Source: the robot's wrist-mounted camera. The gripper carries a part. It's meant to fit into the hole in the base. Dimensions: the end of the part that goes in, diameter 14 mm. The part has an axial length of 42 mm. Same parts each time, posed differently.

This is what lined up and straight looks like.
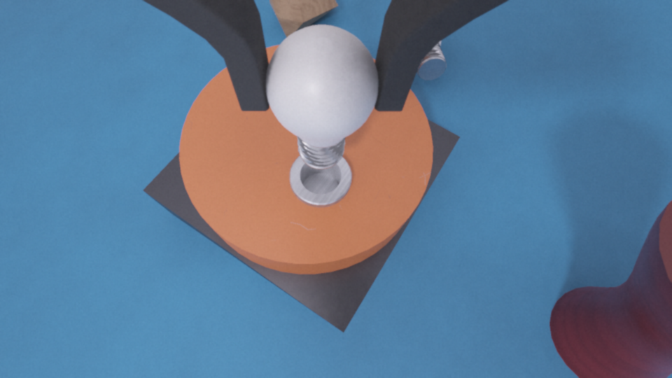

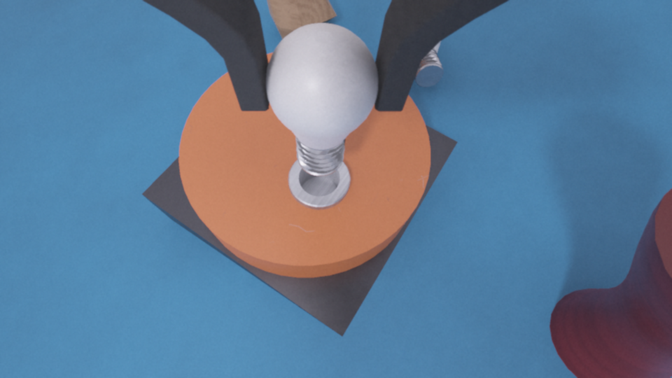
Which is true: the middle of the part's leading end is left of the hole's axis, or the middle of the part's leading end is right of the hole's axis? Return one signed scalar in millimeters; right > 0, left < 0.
0.2
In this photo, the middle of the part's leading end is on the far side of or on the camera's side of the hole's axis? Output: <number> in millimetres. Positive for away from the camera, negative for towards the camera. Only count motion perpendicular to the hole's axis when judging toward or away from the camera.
-2.9
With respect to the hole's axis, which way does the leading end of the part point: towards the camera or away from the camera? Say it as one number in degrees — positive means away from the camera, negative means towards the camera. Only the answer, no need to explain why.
-4
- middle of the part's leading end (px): (320, 157)
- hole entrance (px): (319, 177)
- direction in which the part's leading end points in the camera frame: [-0.04, 0.49, 0.87]

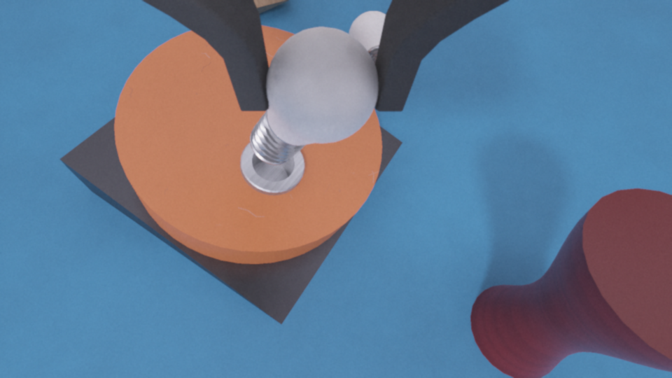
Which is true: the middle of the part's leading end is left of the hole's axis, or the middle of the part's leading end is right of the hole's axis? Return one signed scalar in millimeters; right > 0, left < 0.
-2.1
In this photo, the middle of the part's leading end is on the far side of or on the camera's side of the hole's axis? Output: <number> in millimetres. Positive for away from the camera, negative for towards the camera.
-3.5
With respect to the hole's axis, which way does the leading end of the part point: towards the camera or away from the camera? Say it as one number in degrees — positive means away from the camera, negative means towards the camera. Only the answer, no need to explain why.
-3
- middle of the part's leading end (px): (271, 144)
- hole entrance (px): (273, 162)
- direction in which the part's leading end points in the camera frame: [-0.52, 0.34, 0.78]

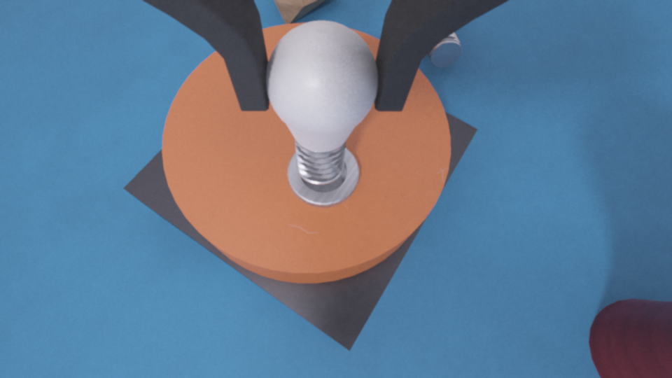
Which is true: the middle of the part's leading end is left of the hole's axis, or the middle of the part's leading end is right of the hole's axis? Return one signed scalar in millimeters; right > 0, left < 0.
-1.1
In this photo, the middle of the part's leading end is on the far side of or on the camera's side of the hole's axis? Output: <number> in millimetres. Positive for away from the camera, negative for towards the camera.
-1.1
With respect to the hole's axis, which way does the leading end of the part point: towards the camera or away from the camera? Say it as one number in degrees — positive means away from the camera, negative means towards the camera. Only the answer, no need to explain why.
-15
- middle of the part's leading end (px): (319, 167)
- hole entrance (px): (323, 170)
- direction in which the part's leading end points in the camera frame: [-0.04, 0.61, 0.79]

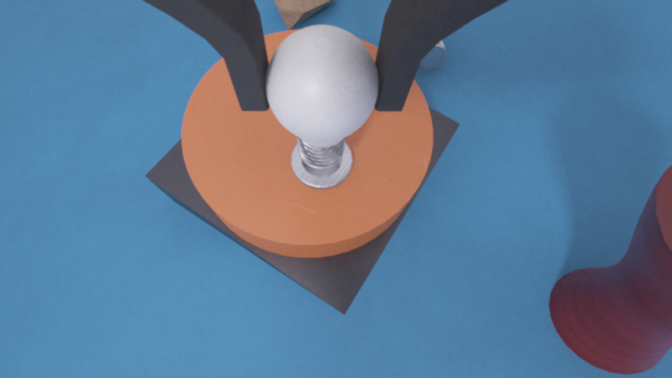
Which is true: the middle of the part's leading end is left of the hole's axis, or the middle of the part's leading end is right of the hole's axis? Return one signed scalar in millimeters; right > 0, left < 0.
-0.3
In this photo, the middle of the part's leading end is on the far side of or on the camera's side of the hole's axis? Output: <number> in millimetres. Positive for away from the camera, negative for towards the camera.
-5.9
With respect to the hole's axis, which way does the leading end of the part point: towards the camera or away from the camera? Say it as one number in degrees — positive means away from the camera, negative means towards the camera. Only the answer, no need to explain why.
0
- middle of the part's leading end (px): (321, 149)
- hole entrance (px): (321, 158)
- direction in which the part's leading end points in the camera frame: [-0.03, 0.39, 0.92]

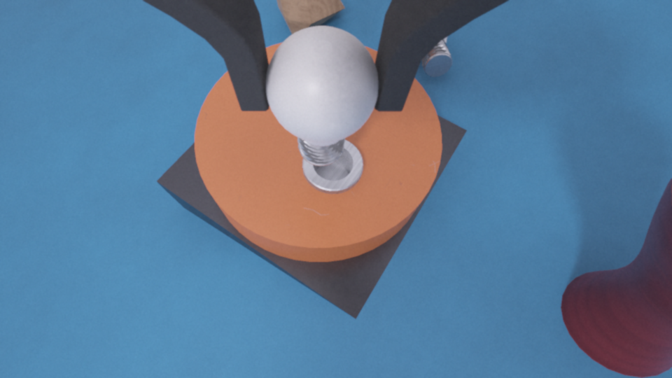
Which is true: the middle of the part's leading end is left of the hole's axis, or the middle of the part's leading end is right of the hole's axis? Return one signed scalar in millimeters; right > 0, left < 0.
-4.2
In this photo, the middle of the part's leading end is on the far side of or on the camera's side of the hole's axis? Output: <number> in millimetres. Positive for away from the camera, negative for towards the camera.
-4.9
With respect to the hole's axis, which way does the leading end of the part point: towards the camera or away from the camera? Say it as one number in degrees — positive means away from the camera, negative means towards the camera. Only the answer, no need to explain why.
5
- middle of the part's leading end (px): (321, 146)
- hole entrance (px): (333, 162)
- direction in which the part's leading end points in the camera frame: [-0.03, 0.35, 0.94]

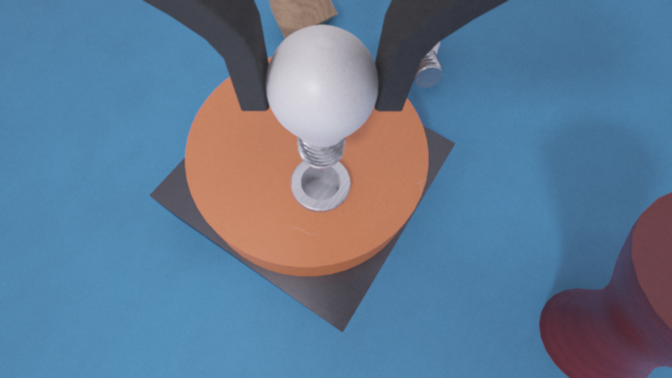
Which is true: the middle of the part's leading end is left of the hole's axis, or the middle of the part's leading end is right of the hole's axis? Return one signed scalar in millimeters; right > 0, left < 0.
-0.1
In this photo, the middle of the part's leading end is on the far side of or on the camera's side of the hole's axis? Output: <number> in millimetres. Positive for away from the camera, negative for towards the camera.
0.0
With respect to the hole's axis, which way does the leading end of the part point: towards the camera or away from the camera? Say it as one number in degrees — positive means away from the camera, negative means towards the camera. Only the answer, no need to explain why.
0
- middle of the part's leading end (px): (320, 149)
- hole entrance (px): (320, 181)
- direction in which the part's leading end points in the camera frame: [-0.03, 0.39, 0.92]

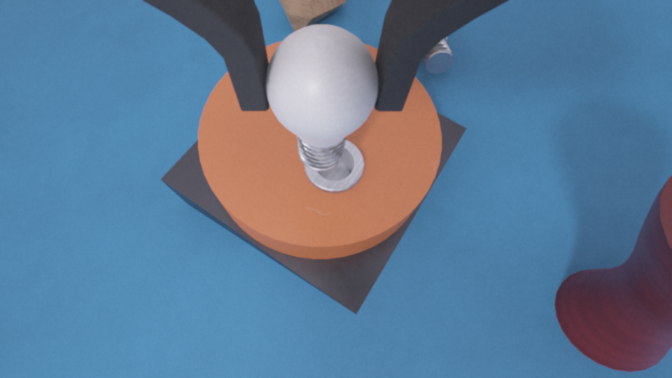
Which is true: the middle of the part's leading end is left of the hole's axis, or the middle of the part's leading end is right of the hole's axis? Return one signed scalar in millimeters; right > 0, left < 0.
-4.6
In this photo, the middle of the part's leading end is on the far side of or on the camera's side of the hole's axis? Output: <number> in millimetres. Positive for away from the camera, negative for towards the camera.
-7.3
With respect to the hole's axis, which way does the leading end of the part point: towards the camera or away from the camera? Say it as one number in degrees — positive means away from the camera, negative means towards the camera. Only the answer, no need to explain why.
-2
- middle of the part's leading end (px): (321, 151)
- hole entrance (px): (334, 162)
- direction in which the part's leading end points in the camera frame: [-0.03, 0.42, 0.91]
